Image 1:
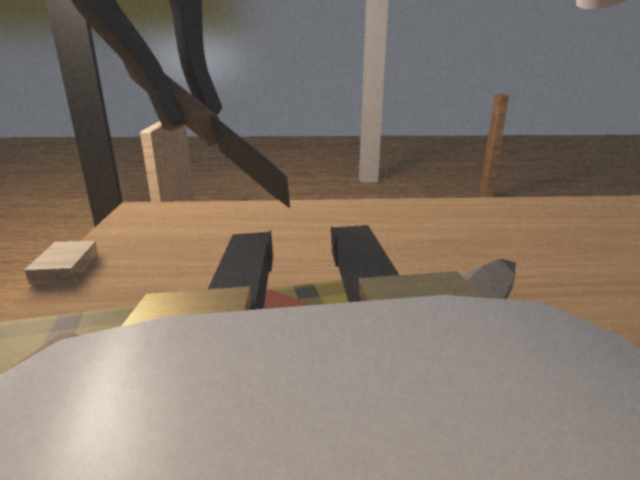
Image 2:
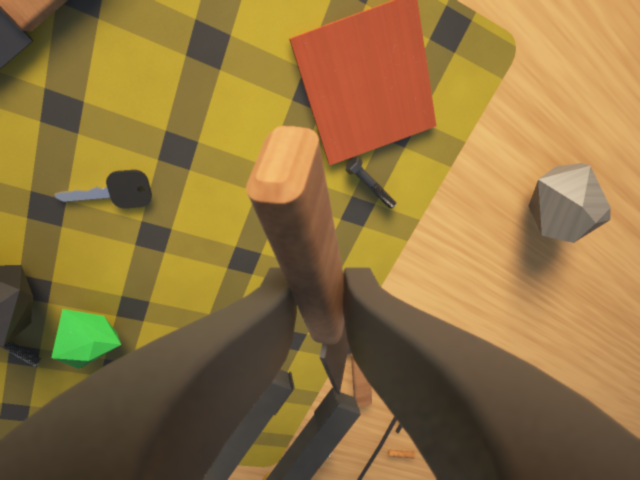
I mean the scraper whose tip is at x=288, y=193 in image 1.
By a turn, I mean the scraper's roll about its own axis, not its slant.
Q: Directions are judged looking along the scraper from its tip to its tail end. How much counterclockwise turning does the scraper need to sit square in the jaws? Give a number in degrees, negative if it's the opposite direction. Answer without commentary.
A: -13
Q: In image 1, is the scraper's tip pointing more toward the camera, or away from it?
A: Toward
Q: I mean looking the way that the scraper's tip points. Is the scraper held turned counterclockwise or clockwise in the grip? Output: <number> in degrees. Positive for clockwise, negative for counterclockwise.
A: +13
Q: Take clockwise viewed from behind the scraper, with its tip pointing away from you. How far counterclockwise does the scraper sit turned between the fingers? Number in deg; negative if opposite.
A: -13
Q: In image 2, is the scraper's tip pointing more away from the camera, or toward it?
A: Away
